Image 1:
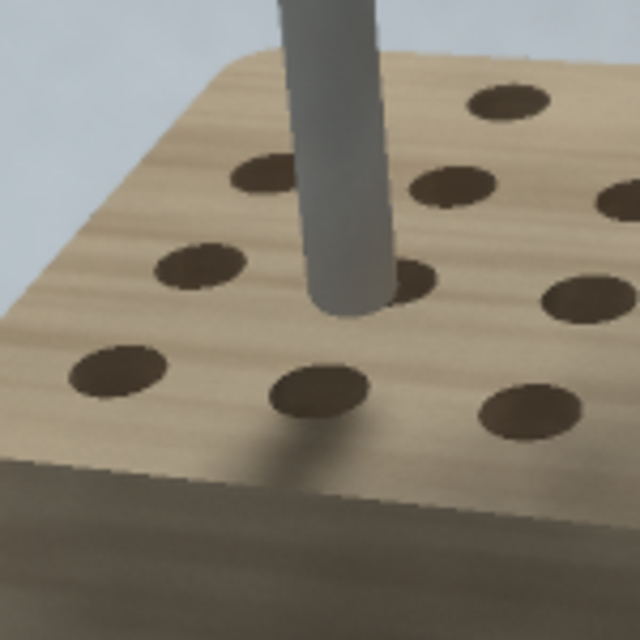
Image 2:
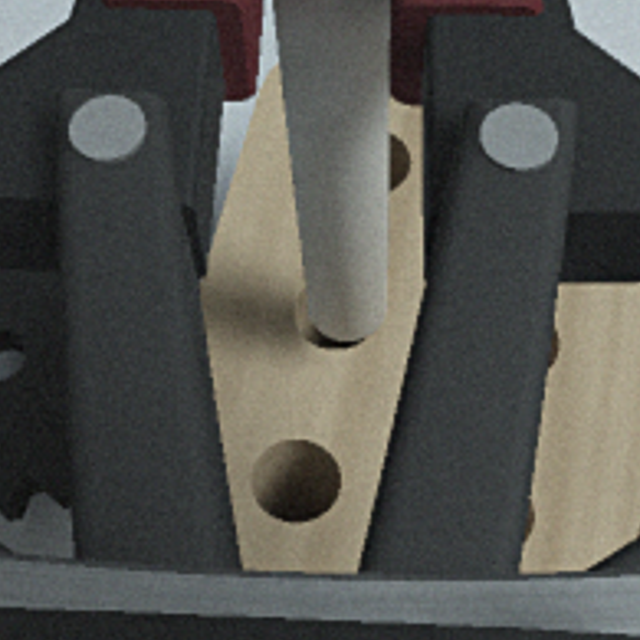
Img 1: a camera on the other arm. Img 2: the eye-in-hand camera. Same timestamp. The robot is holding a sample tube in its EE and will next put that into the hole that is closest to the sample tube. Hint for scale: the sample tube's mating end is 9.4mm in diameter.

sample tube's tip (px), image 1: (353, 296)
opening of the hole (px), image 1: (319, 391)
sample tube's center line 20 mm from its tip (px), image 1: (337, 124)
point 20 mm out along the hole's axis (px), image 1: (297, 224)
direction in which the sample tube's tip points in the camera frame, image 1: [0.06, 0.87, 0.49]
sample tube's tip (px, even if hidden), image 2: (347, 308)
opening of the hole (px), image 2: (336, 311)
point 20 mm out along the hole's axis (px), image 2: (333, 236)
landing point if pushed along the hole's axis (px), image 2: (348, 344)
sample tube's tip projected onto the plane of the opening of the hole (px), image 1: (363, 382)

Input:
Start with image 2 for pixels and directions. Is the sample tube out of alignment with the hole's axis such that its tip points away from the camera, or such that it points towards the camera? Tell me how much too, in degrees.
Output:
1 deg away

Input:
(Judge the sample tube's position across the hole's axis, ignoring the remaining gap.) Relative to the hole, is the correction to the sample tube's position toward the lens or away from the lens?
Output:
Away from the lens

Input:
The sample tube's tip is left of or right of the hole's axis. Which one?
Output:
right

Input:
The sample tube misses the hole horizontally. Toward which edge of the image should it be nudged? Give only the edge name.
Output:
left

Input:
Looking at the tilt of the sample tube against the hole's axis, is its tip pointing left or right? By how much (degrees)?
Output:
1 deg right
